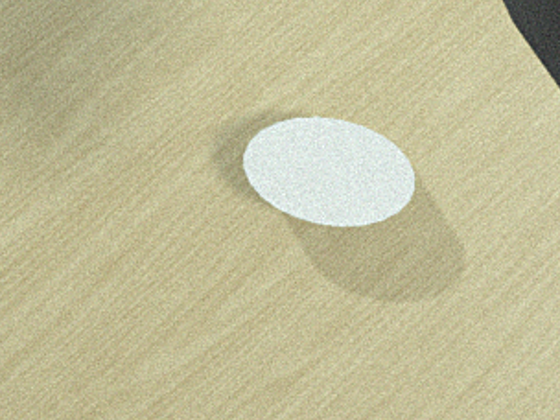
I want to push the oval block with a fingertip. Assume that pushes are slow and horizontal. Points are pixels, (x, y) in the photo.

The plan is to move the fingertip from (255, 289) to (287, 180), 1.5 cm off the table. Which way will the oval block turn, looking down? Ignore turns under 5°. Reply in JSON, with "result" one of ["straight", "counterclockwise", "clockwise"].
{"result": "clockwise"}
